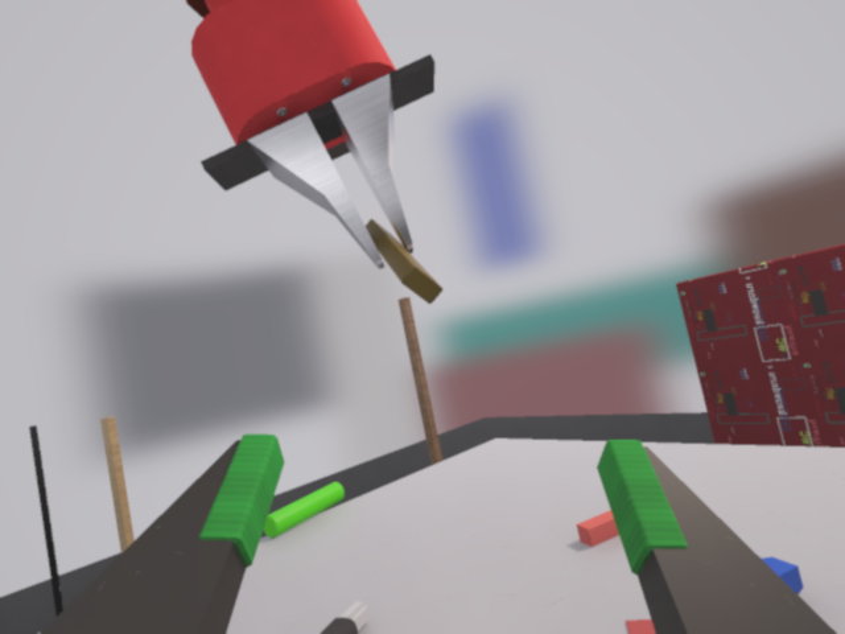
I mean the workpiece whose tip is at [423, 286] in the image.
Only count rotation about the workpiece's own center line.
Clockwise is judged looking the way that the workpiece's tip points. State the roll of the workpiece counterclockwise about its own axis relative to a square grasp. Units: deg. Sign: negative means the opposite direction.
-25.2

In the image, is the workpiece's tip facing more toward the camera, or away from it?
toward

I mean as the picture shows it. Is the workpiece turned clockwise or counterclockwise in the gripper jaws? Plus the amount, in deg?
counterclockwise, 25.2°

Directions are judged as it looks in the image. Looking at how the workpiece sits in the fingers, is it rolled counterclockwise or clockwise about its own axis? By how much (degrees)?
counterclockwise, 25.2°

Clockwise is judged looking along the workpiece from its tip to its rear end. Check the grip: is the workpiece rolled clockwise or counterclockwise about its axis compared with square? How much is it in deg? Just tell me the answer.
counterclockwise, 25.2°
